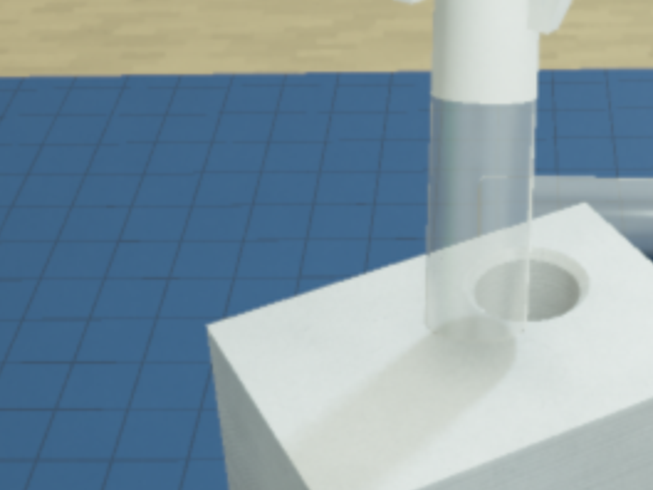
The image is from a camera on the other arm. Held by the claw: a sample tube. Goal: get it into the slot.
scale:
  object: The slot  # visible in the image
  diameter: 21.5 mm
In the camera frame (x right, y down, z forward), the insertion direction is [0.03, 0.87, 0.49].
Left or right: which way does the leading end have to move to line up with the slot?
Right

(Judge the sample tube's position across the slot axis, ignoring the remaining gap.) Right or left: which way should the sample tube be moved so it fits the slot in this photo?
right

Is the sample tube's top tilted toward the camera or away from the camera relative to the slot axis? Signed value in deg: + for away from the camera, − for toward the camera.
+21.5

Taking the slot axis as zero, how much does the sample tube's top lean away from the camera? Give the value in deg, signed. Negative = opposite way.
+21.5

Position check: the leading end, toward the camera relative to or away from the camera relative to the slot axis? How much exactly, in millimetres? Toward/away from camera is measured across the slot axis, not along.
19.0 mm toward

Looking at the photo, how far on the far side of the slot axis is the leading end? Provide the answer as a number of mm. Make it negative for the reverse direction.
-19.0

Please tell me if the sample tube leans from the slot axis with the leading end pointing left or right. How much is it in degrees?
3.2° left

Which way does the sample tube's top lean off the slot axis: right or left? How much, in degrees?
3.2° right

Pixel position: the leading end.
(475, 329)

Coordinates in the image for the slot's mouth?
(526, 283)

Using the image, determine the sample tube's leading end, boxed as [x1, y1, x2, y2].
[429, 316, 521, 342]

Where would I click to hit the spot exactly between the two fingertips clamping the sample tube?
(474, 13)

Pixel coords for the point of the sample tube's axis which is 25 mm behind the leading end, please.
(479, 199)

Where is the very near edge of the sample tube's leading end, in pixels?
(475, 342)

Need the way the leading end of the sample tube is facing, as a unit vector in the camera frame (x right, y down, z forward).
[-0.03, 0.99, 0.14]

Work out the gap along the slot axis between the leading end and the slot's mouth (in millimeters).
3.4

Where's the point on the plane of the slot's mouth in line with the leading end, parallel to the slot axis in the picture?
(475, 343)

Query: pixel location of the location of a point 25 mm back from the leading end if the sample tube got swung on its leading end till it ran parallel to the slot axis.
(472, 219)
